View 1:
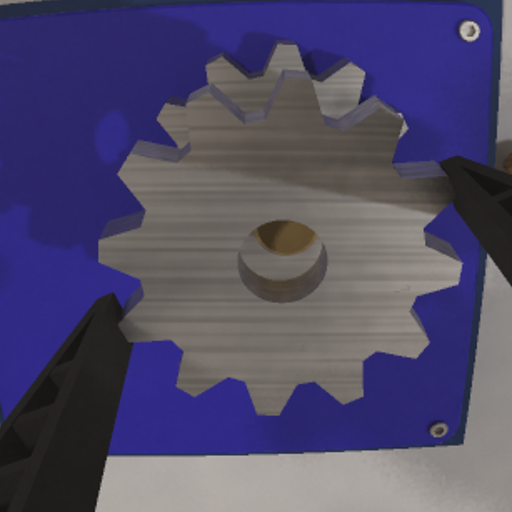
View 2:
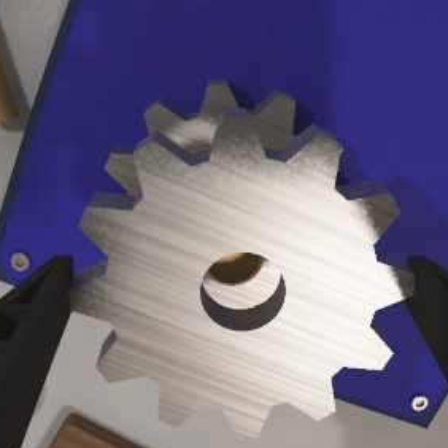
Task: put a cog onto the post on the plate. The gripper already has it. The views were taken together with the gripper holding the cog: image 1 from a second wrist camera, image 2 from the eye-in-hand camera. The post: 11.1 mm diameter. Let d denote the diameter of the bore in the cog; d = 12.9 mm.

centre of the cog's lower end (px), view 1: (280, 241)
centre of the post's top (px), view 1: (286, 225)
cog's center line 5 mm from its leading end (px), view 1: (281, 254)
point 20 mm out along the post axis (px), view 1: (293, 276)
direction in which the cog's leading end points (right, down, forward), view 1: [0.00, -0.40, 0.92]
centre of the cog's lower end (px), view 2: (240, 272)
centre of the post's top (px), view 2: (231, 257)
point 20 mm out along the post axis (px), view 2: (235, 306)
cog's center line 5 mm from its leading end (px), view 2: (242, 284)
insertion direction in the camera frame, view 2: [0.00, -0.40, 0.92]
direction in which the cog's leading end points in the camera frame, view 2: [0.00, -0.40, 0.92]
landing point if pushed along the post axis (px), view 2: (239, 258)
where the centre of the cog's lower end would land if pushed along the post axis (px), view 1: (278, 227)
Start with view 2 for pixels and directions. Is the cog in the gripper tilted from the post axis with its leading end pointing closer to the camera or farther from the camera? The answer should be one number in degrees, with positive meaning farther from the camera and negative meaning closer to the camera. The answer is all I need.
0.0
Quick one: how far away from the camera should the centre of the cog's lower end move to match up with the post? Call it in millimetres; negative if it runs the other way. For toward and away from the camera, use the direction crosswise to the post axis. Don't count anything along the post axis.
-0.4
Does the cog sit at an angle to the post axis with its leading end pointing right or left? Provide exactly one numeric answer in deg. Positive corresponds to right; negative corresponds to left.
0.0
